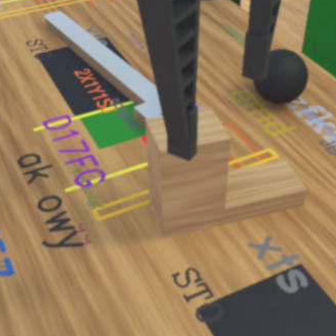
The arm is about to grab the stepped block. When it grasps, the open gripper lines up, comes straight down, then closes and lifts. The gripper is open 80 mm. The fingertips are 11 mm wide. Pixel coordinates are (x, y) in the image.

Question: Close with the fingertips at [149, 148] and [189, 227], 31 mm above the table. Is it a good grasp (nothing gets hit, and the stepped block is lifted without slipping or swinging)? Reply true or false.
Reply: true
